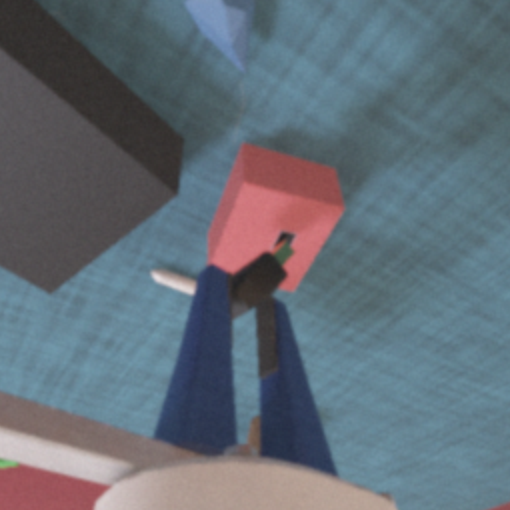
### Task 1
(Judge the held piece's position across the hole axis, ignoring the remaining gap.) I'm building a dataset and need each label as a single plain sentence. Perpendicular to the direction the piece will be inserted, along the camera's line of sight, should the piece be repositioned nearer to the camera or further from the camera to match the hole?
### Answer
It should be repositioned further from the camera.
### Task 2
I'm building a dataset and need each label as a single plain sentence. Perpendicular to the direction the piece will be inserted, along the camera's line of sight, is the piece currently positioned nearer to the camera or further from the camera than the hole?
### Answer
It is positioned nearer to the camera.
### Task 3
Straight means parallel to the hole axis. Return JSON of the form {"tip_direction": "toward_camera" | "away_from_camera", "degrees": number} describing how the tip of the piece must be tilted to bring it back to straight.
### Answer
{"tip_direction": "toward_camera", "degrees": 16}
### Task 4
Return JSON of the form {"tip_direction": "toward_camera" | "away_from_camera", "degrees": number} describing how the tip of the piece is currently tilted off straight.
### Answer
{"tip_direction": "away_from_camera", "degrees": 16}
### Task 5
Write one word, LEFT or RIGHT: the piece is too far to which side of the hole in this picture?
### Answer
LEFT
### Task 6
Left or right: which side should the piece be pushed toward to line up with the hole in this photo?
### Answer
right
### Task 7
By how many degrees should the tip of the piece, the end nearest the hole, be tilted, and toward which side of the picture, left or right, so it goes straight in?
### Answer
29° to the left
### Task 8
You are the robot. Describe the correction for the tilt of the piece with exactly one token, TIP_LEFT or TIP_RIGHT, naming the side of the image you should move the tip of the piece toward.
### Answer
TIP_LEFT
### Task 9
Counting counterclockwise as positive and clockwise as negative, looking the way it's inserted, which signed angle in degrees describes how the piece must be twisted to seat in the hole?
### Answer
22°
